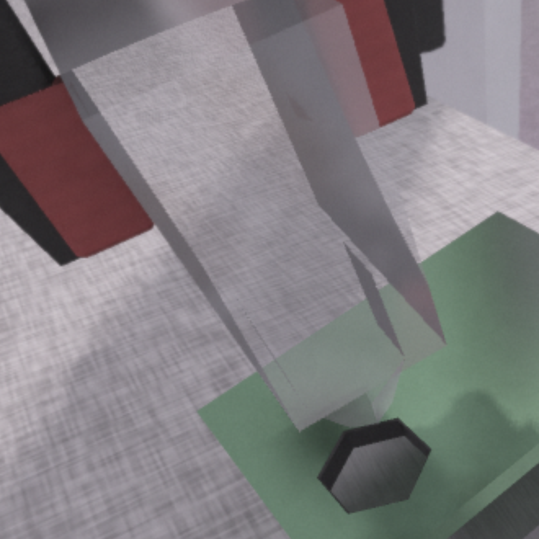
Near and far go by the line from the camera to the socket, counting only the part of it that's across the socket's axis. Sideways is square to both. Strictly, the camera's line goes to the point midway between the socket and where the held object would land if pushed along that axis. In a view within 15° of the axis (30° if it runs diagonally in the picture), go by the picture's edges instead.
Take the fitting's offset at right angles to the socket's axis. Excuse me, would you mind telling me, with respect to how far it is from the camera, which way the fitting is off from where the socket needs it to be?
Too far from the camera

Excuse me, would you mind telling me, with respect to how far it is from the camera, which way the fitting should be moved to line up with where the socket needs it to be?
Nearer the camera

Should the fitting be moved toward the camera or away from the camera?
toward the camera

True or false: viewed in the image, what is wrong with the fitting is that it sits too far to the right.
True

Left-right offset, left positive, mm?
-4 mm

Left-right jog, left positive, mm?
4 mm

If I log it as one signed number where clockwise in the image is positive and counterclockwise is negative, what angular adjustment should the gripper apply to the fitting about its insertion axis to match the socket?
-7.8°

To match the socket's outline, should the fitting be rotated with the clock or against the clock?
against

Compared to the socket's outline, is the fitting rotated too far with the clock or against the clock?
with
